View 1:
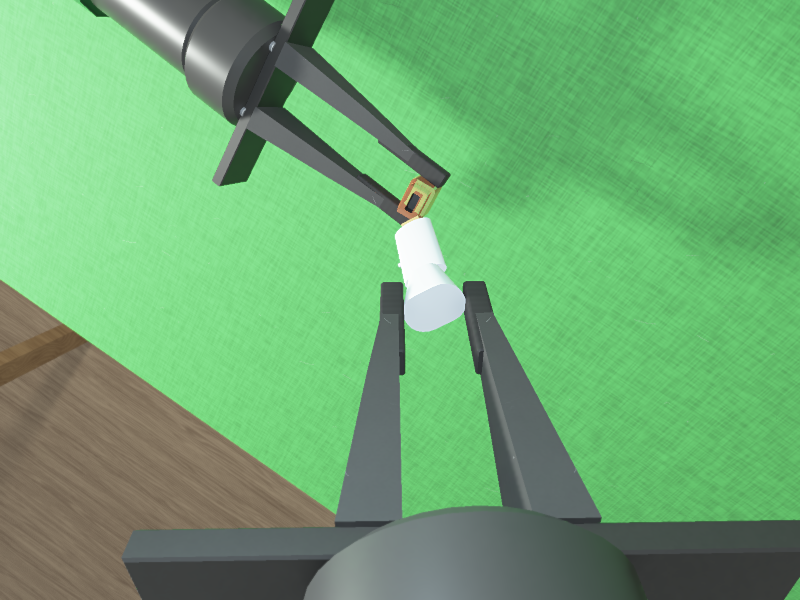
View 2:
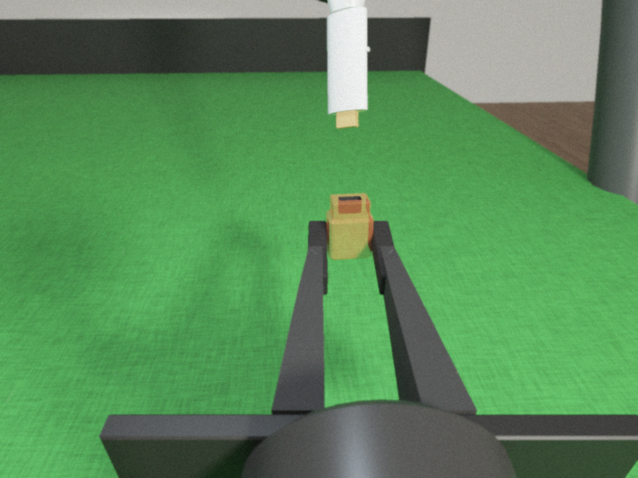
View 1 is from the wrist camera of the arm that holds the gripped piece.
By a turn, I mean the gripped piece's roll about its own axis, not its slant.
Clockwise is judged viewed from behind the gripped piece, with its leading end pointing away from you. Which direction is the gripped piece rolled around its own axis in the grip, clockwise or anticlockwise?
anticlockwise
